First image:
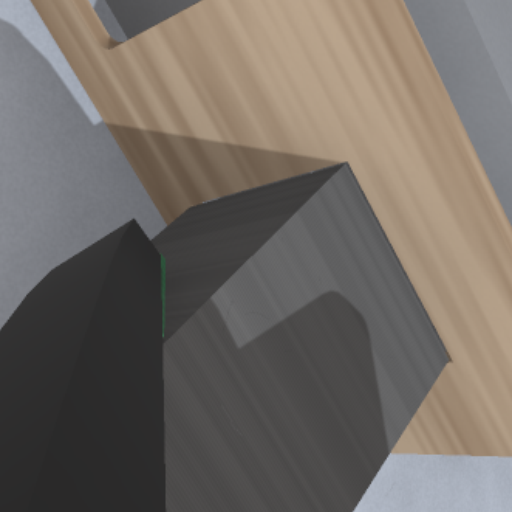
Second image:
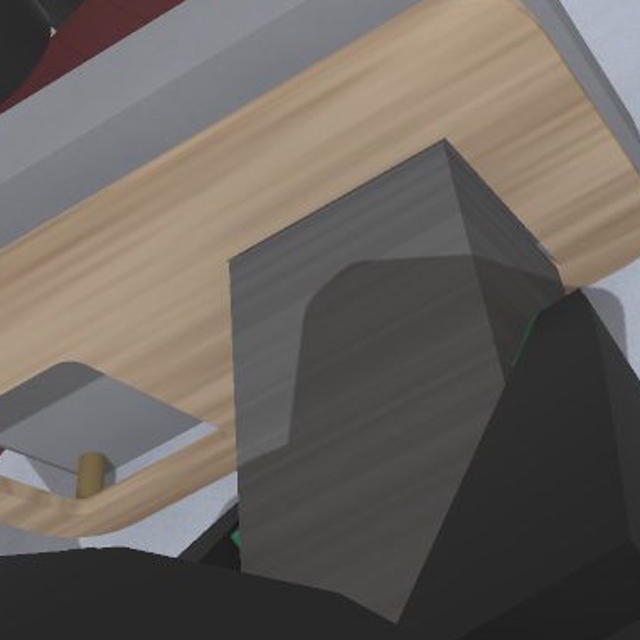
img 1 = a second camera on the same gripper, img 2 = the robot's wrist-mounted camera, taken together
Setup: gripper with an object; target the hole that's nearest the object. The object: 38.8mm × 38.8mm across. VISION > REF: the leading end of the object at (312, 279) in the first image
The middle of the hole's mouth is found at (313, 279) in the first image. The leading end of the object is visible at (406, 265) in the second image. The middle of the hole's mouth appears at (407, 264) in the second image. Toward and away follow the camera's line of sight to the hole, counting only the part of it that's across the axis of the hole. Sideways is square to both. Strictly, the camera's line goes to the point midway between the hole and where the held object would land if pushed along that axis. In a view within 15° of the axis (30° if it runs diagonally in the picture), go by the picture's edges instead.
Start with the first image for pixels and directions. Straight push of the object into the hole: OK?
Yes. It's lined up and straight, so guide it straight in.
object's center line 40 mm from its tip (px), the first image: (174, 434)
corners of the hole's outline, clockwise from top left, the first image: (188, 206), (347, 161), (453, 362), (287, 372)
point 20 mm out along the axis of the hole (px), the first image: (251, 350)
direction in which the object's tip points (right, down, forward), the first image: [0.53, -0.52, 0.67]
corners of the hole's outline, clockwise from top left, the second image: (226, 260), (445, 137), (561, 266), (377, 364)
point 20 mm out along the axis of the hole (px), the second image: (426, 360)
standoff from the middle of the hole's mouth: 0.2 mm
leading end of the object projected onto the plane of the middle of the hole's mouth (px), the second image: (406, 264)
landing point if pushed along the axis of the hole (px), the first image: (313, 278)
